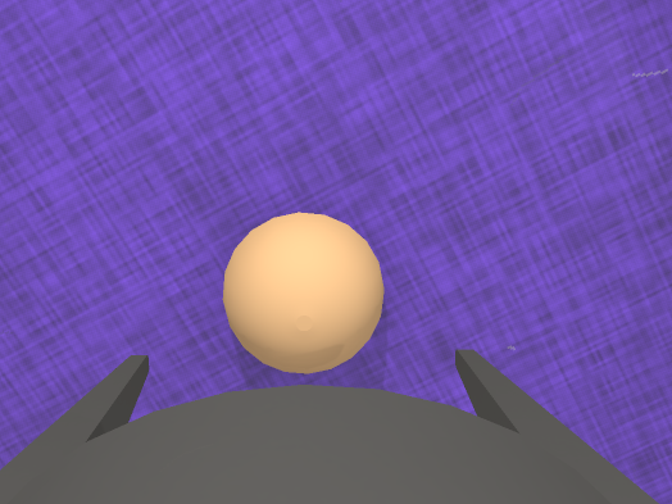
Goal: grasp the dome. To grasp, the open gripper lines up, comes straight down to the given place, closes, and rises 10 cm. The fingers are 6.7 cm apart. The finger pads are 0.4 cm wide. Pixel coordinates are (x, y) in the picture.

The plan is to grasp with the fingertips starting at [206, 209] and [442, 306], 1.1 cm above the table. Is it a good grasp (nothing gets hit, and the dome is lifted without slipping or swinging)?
No.
